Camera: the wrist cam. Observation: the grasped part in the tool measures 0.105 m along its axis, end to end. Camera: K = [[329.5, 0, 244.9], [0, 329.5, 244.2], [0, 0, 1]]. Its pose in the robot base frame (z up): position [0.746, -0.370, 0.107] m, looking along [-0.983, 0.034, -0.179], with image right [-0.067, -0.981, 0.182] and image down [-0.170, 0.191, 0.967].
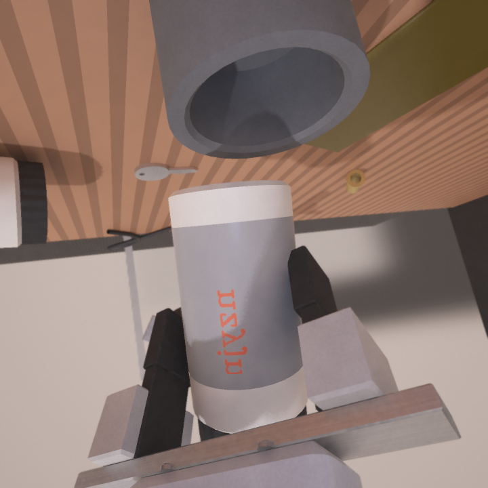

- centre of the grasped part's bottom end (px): [229, 188]
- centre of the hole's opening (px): [267, 112]
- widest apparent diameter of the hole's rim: 160 px
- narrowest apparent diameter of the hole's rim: 88 px
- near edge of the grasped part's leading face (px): [221, 183]
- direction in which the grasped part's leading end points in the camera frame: [-0.10, -0.99, -0.09]
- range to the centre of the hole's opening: 12.0 cm

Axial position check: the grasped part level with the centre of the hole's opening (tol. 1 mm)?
no
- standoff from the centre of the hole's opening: 13.1 mm
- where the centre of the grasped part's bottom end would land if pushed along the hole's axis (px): [224, 159]
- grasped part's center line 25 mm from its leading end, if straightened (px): [240, 246]

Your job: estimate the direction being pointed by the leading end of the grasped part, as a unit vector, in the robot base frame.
[0.26, -0.10, -0.96]

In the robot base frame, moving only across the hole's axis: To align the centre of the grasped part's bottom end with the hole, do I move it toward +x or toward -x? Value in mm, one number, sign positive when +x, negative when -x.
28.7

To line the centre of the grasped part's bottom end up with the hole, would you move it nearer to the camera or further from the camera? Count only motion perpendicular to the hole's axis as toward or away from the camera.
nearer

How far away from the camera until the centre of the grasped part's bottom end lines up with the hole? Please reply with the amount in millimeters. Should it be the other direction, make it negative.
-28.3

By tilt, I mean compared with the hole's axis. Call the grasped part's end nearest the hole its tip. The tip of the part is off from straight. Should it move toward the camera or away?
away

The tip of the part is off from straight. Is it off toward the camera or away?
toward

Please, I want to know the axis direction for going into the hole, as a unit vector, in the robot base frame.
[0.00, 0.00, -1.00]

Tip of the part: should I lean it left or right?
Left.

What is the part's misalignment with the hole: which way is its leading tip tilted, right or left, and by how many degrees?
Right, 6 degrees
